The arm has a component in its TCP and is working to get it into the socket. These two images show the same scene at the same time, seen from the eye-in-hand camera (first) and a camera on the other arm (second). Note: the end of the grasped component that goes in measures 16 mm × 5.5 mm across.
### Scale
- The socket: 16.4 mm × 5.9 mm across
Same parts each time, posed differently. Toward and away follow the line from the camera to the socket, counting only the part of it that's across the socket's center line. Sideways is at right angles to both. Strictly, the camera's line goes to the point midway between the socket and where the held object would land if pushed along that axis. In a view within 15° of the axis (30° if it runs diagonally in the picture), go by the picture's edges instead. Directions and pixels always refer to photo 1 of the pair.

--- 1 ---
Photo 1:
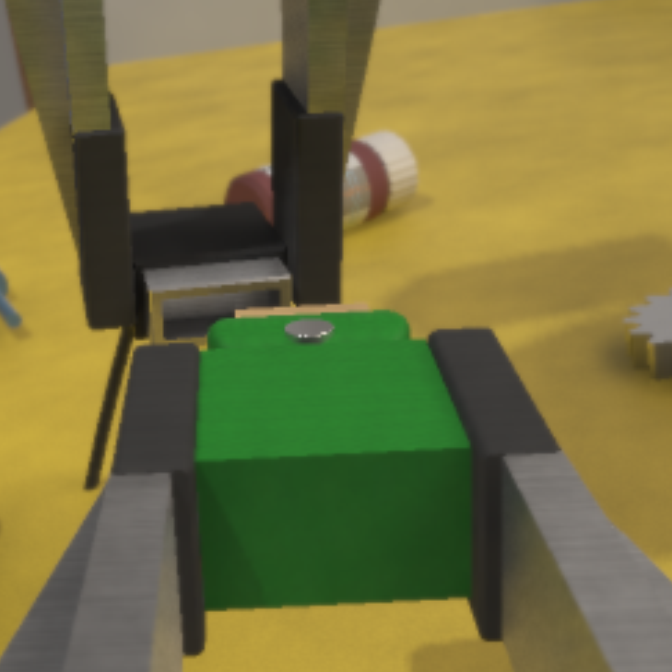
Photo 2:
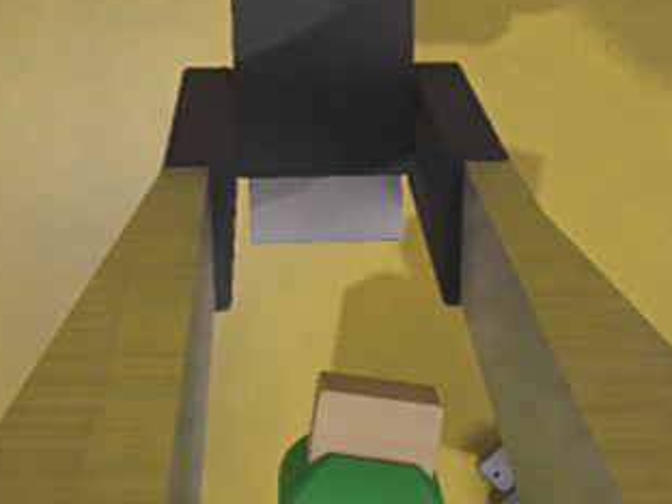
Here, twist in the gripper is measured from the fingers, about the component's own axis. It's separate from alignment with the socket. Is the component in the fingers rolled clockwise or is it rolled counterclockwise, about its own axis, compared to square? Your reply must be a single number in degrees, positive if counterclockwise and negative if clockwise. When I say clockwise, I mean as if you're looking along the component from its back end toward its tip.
0
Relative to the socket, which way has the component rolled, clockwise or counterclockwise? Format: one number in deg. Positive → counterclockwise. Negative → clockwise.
0
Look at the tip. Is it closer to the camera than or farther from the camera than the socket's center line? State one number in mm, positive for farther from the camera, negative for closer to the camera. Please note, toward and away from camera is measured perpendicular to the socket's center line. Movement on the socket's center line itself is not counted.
-1.0
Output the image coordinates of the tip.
[301, 326]
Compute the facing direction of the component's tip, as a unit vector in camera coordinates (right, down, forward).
[-0.01, -0.27, 0.96]

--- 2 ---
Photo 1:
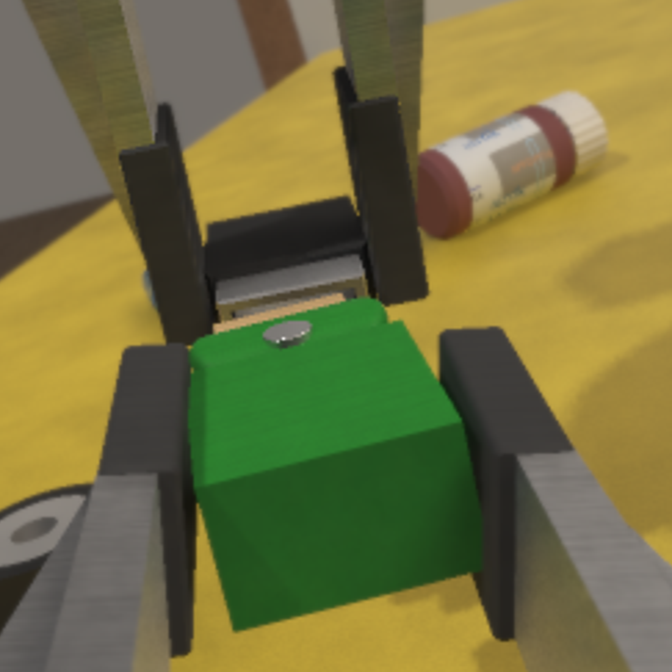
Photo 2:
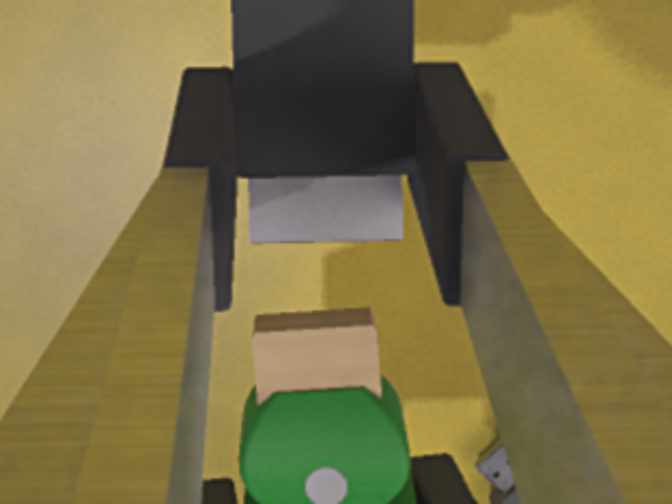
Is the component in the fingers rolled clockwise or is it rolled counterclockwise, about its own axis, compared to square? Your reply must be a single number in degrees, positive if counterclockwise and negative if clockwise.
+10
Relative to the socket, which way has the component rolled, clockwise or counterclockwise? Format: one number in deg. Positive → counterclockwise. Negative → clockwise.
+2
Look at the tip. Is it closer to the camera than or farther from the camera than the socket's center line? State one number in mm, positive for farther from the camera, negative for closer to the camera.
-3.0
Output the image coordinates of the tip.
[282, 328]
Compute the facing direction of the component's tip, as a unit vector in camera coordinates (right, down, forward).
[-0.07, -0.26, 0.96]

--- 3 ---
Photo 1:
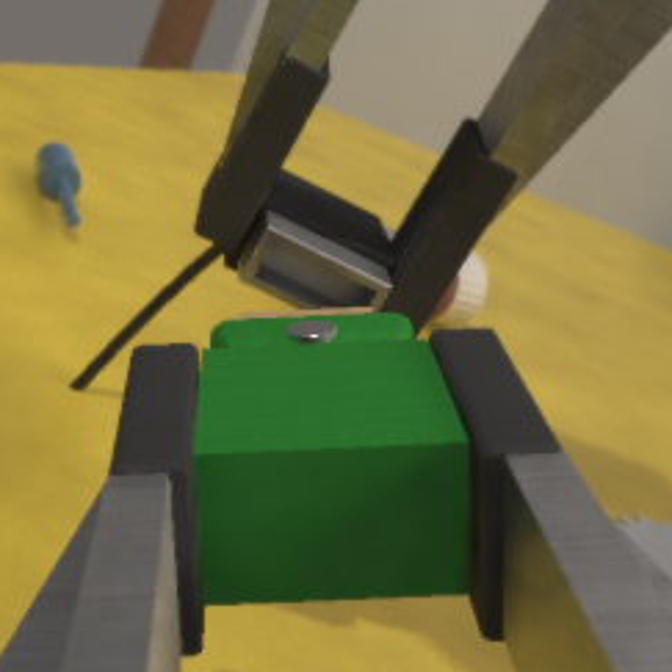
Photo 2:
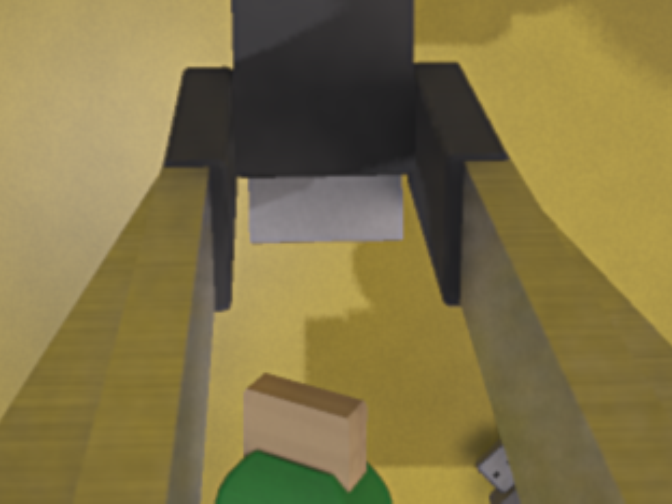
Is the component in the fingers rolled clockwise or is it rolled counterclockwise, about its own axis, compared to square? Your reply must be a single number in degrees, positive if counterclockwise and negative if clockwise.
0
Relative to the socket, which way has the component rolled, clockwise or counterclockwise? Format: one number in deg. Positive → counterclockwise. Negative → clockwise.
+30
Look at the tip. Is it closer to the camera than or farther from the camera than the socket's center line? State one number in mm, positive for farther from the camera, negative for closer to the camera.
-2.0
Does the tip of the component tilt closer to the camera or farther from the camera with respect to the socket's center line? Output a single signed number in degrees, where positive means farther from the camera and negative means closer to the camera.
+1
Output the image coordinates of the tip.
[306, 330]
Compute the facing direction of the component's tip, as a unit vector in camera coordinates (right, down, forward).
[0.01, -0.25, 0.97]

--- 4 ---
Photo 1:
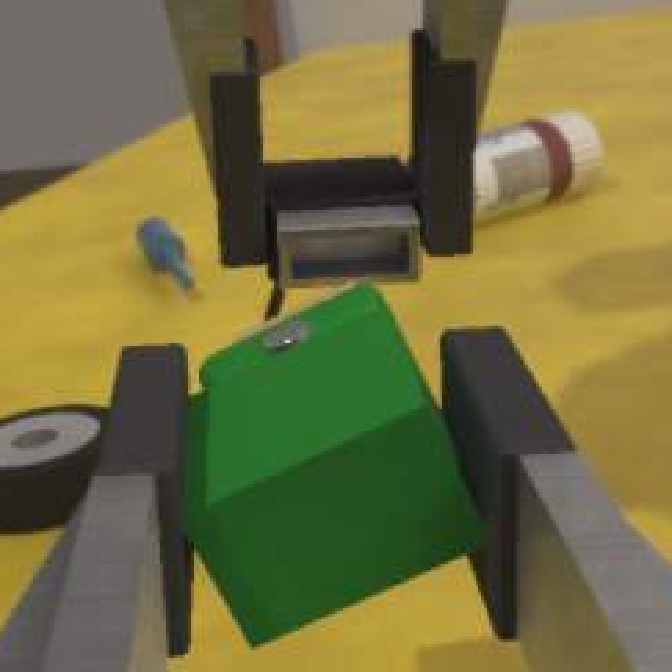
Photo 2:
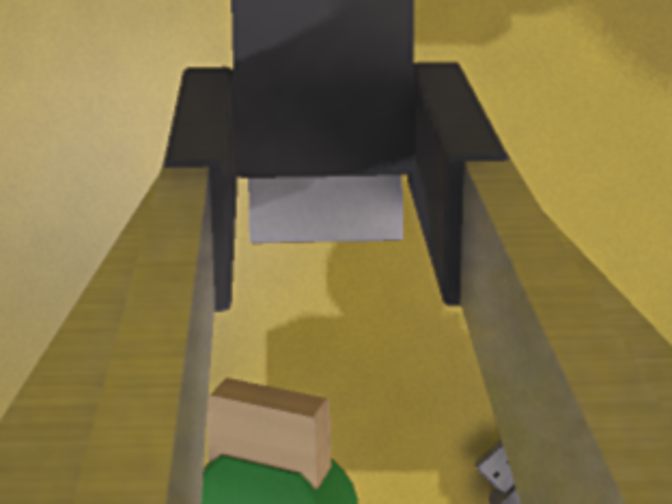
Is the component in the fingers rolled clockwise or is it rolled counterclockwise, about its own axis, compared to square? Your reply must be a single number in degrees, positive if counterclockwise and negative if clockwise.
+24
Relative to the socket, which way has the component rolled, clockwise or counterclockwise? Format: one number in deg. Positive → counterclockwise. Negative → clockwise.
+24
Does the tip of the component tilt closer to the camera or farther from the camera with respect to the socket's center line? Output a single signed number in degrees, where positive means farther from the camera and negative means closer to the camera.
0
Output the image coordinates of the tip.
[302, 326]
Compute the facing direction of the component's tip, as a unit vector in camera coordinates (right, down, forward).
[-0.01, -0.27, 0.96]

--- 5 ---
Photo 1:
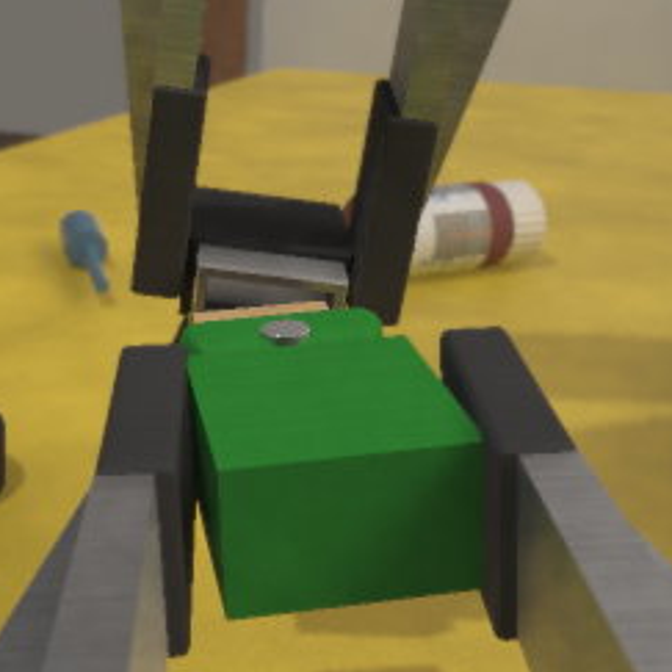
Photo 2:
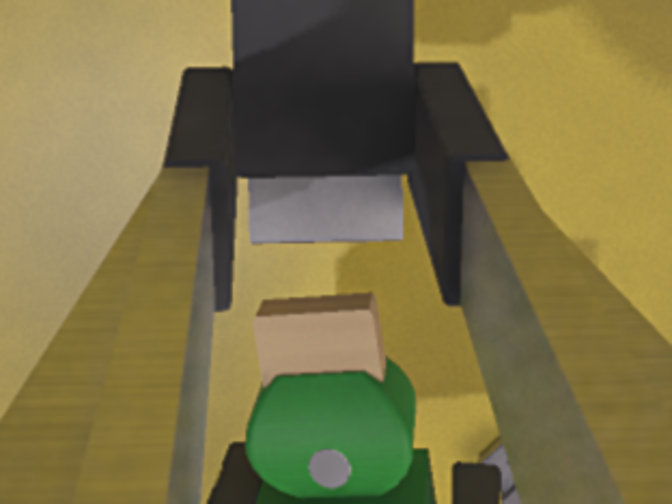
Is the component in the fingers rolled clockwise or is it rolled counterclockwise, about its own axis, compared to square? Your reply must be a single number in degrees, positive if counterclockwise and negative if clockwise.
0
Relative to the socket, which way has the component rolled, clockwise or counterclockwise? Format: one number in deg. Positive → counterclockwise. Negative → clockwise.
+11
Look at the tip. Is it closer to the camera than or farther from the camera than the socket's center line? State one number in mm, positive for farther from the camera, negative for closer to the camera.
-0.9
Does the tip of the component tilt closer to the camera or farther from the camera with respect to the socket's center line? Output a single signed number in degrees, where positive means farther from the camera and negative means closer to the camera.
-1
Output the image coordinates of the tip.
[259, 327]
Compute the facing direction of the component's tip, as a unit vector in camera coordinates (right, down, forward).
[-0.14, -0.27, 0.95]

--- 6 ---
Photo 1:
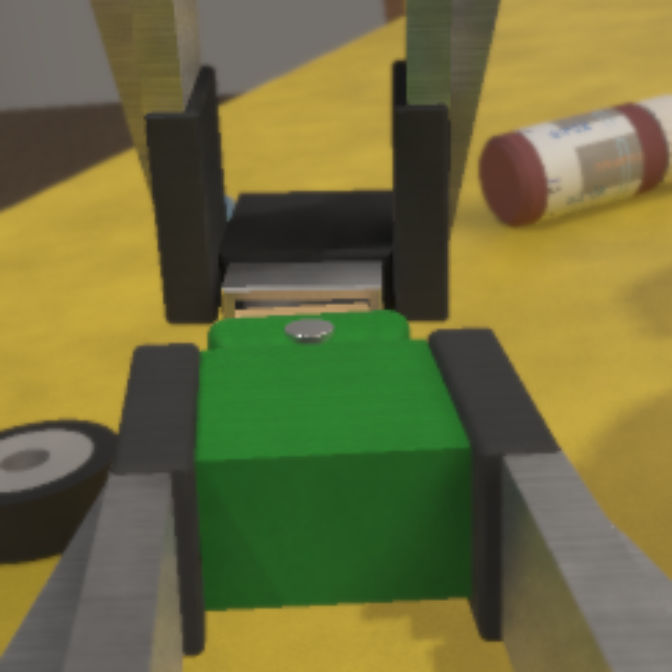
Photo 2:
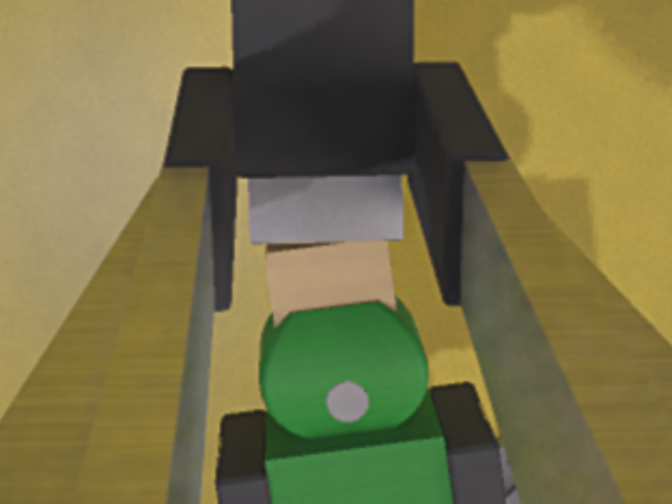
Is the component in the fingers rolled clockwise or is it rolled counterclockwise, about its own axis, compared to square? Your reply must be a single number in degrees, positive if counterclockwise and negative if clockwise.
0
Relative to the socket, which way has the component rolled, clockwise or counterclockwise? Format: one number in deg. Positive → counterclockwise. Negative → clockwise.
0
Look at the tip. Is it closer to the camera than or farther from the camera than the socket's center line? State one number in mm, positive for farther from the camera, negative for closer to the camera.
+0.1
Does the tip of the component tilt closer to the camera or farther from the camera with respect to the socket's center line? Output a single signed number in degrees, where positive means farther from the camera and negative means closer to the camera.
+4
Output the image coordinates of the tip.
[301, 326]
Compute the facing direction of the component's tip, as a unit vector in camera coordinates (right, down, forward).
[-0.01, -0.27, 0.96]
